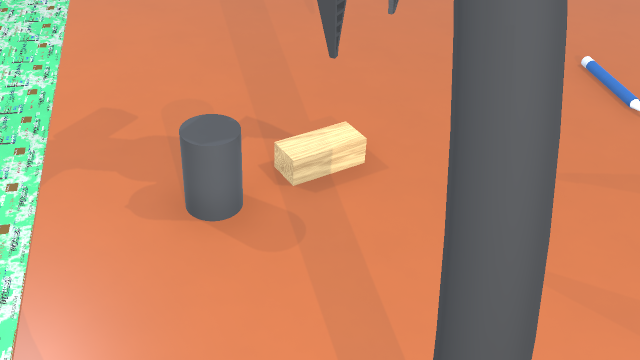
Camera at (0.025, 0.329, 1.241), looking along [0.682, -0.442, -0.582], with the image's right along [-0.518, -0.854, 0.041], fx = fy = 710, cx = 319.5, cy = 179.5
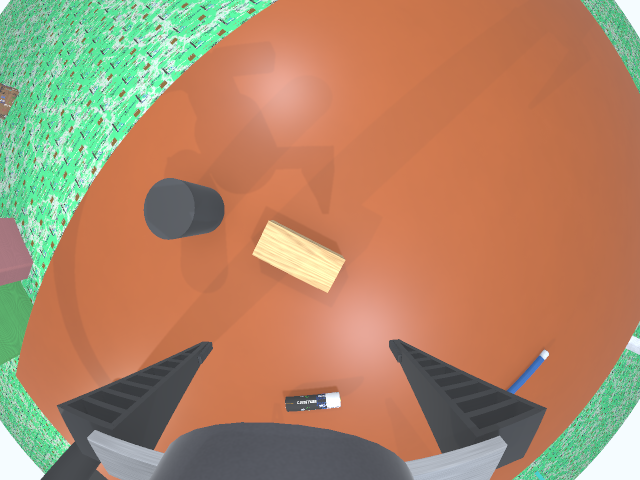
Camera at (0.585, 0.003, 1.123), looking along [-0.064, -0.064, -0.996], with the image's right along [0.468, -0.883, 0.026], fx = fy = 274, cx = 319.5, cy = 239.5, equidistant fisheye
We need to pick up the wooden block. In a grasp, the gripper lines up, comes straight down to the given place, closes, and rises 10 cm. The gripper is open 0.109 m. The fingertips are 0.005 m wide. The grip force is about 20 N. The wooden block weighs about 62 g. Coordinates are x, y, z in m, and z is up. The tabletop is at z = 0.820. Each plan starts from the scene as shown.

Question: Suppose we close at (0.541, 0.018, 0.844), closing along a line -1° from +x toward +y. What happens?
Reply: It's held firmly, and lifts cleanly.

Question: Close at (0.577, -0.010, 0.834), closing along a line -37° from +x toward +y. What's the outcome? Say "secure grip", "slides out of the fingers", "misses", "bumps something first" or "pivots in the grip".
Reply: bumps something first

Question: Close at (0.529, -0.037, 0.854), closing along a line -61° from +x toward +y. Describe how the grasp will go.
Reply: The fingers miss it, and close on air.

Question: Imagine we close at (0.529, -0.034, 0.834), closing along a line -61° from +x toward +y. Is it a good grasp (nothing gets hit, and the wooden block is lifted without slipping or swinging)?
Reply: No.

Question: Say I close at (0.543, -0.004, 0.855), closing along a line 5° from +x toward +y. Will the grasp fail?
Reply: Yes

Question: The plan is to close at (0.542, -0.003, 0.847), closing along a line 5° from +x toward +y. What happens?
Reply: It's held firmly, and lifts cleanly.

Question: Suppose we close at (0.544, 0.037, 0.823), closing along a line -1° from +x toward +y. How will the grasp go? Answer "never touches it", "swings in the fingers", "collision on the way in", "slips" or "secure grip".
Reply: secure grip

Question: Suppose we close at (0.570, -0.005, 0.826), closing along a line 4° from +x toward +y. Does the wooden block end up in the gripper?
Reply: Yes

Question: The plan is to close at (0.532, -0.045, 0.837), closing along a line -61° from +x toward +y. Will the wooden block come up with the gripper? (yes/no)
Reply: no

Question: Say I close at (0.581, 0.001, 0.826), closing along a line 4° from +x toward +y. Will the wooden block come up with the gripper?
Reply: No.
